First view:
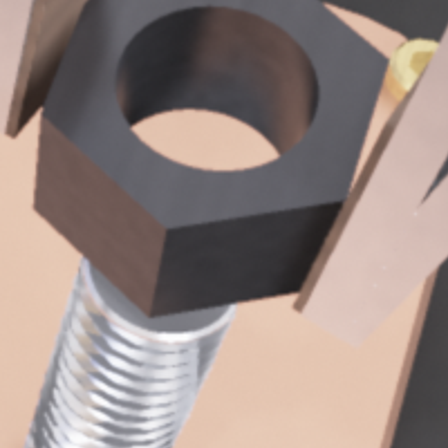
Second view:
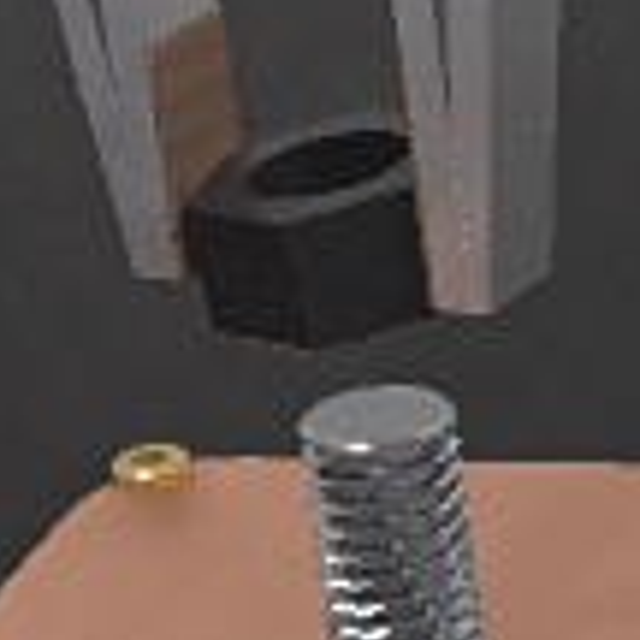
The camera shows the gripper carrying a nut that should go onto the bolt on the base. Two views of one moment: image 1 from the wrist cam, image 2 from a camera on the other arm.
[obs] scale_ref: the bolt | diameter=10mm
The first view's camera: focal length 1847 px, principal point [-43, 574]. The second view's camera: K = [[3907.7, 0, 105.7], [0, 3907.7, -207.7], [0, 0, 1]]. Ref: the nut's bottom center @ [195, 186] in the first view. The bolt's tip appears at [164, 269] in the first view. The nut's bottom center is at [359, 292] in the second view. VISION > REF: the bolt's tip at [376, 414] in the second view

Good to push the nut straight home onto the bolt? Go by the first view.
Not yet. Tilt the nut's rear end 5.4 degrees right and 3.3 degrees away from the camera, pivoting on its bottom. Then slide it straight on.
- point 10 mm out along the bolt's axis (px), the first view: [204, 164]
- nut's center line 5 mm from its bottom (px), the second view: [340, 217]
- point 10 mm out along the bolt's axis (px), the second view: [355, 261]
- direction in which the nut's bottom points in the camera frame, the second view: [0.25, 0.94, 0.22]
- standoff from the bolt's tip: 8.0 mm
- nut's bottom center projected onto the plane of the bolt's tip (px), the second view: [376, 414]
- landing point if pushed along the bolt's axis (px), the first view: [163, 269]
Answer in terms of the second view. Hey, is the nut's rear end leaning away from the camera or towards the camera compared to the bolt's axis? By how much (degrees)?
towards, 1.1 degrees
